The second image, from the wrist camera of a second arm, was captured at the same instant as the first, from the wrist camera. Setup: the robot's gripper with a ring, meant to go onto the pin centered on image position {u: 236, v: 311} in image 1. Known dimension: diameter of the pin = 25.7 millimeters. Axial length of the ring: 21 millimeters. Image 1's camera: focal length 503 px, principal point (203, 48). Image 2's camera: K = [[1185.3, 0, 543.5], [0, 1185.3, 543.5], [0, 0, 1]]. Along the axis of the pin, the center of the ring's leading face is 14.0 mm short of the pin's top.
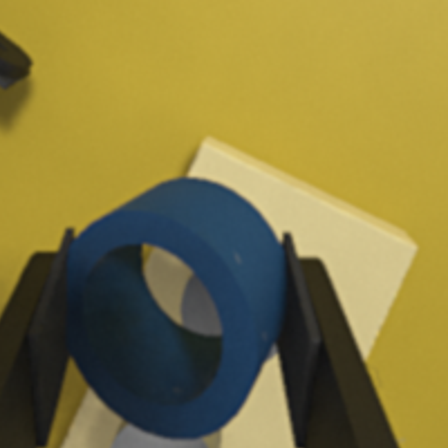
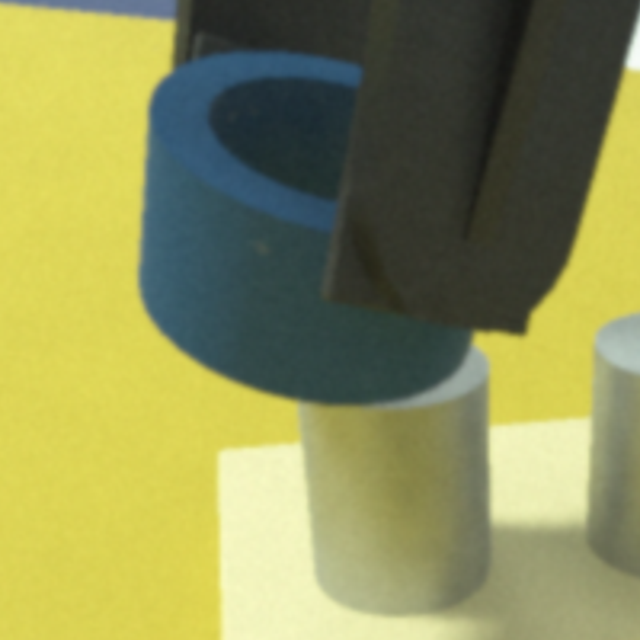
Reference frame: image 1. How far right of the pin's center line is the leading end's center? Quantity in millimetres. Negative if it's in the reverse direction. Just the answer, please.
-9.4
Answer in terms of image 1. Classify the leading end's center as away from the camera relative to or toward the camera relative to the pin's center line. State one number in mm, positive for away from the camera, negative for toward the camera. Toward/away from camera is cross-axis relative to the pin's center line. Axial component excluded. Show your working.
Image 1: leading end at (199, 269), pin at (236, 311)
Image 2: leading end at (311, 303), pin at (392, 366)
Let g be the gap along the axis, d the offset away from image 1's camera, and s the offset to the right in image 1
s ≈ -9.4 mm
In image 1 it looks -6.5 mm out along the axis: 0.42 g + 0.9 d + 0.08 s = -6.5
In image 2 it looks 7.5 mm out along the axis: 0.92 g + 0.14 d + 0.38 s = 7.5
Solving: g = 14.0 mm, d = -12.9 mm
Answer: -12.9
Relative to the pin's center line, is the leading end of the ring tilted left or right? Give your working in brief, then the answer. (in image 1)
Leading end at (199, 269)
20 mm back along its center line: (149, 322)
If it were straight, that would be at (184, 316)
The difference has a component of 33.5 px left
At about 6.03 px/mm, that's 33.5 / 6.03 = 5.6 mm
Its back end leans asin(5.6 / 20) = 16° that way, so its leading end points right
Answer: Right
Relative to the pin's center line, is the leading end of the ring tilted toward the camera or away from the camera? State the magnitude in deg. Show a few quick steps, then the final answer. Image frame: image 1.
Leading end at (199, 269)
20 mm back along its center line: (149, 322)
If it were straight, that would be at (184, 316)
The difference has a component of 17.9 px away from the camera
At about 6.11 px/mm, that's 17.9 / 6.11 = 2.9 mm
Its back end leans asin(2.9 / 20) = 8° that way, so its leading end points toward the camera
Answer: Toward, 8°
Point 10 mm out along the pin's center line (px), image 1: (233, 334)
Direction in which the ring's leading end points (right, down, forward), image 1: [0.41, -0.04, 0.91]
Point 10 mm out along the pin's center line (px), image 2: (389, 293)
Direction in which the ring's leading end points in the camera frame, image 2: [-0.28, 0.70, 0.66]
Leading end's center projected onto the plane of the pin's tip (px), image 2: (321, 412)
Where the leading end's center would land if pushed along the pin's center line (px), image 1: (207, 245)
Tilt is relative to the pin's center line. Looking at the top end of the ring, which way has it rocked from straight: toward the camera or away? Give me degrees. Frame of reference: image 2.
Toward the camera, 13°
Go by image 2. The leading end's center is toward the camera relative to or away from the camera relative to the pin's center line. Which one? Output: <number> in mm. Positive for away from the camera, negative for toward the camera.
-12.9
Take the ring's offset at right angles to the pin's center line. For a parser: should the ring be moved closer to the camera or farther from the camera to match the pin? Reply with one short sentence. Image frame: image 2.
It should be moved farther from the camera.
